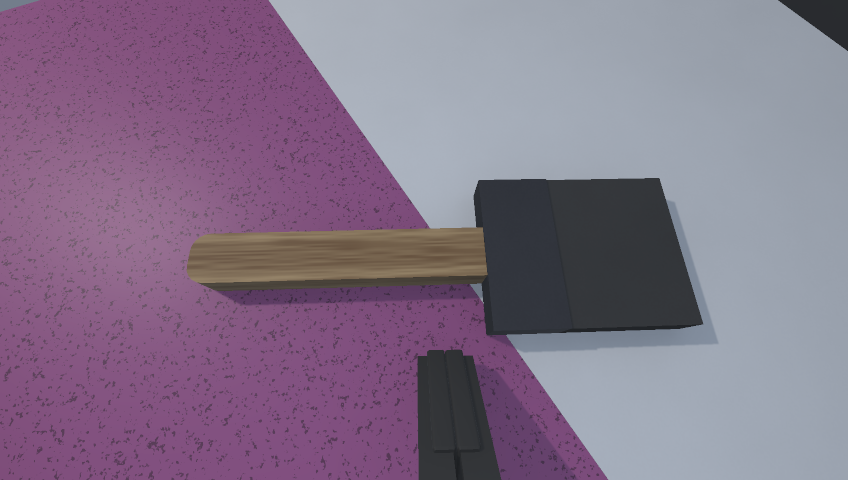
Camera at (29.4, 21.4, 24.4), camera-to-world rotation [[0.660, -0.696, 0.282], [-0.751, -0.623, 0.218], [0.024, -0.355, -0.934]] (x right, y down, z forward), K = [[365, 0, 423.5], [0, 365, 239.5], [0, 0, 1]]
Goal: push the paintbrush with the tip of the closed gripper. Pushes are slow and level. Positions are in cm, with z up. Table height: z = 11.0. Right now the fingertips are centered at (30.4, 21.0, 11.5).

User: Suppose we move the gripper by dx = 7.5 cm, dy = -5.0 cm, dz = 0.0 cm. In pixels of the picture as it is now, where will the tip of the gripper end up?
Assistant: (683, 296)

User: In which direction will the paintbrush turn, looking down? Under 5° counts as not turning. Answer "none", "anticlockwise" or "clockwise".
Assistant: anticlockwise

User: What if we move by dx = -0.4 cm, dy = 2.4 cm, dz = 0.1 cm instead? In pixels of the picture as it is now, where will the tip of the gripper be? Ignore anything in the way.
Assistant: (383, 324)

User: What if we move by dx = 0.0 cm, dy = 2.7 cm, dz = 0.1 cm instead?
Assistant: (384, 309)

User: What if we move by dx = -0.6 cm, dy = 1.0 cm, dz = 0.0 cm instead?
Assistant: (411, 357)
